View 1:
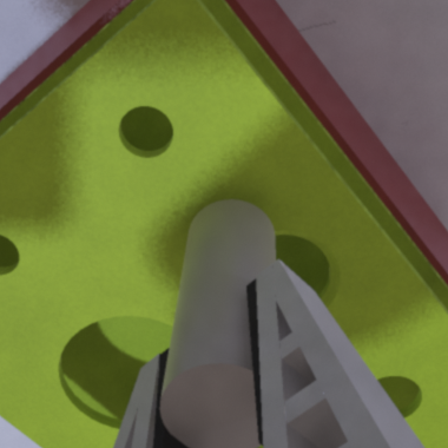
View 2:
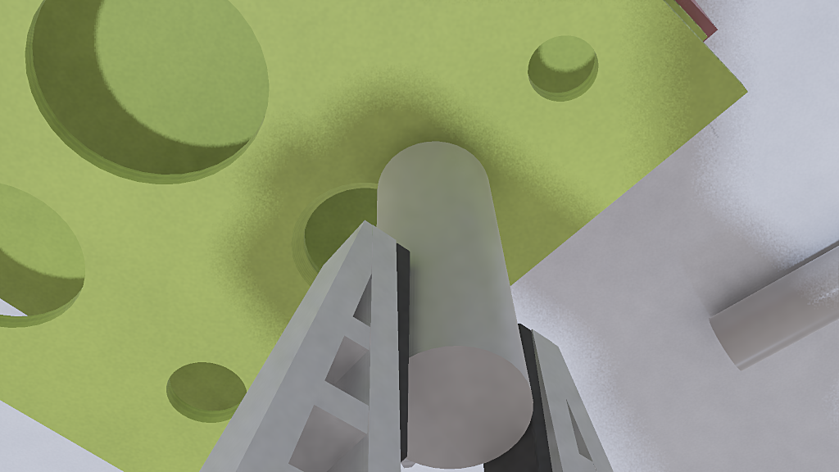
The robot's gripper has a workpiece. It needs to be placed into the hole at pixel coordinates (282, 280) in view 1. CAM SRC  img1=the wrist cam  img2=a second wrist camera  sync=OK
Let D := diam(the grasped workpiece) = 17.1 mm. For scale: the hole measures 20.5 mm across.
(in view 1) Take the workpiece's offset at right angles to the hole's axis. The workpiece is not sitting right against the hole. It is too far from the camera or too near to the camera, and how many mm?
Too near to the camera, by 12.9 mm.
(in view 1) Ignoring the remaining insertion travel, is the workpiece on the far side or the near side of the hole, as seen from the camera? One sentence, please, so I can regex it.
It is on the near side.
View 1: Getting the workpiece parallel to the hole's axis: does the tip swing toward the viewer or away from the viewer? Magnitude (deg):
1° toward
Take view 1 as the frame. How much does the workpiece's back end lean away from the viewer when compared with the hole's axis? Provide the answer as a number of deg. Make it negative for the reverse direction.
-1
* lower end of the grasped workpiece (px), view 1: (231,238)
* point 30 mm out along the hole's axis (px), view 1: (292,374)
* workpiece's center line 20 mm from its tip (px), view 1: (228,294)
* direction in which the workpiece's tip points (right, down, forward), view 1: [0.06, -0.53, 0.85]
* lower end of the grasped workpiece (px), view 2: (433,192)
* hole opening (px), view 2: (366,248)
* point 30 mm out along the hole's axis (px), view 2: (359,369)
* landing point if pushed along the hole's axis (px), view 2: (433,182)
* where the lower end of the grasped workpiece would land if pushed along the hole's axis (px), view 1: (231,230)
